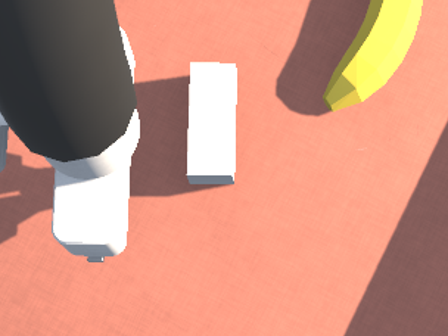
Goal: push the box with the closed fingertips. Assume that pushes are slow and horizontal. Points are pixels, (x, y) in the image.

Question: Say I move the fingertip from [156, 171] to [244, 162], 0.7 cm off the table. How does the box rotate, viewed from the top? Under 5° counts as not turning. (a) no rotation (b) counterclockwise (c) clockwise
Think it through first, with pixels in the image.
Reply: In the image, it goes mostly right.
The center of mass is at [212, 123].
The push's line passes below the center of mass.
Pushing right, below the center of mass, turns it counterclockwise.
Answer: b
